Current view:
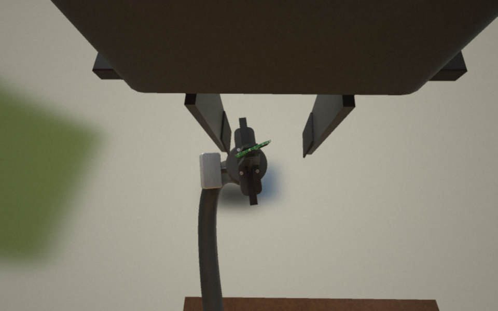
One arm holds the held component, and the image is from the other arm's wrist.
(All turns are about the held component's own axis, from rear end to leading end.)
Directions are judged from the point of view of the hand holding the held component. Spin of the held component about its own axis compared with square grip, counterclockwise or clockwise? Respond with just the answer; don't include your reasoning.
Clockwise
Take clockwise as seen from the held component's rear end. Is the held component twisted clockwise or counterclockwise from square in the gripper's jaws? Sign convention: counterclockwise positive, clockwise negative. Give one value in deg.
-16
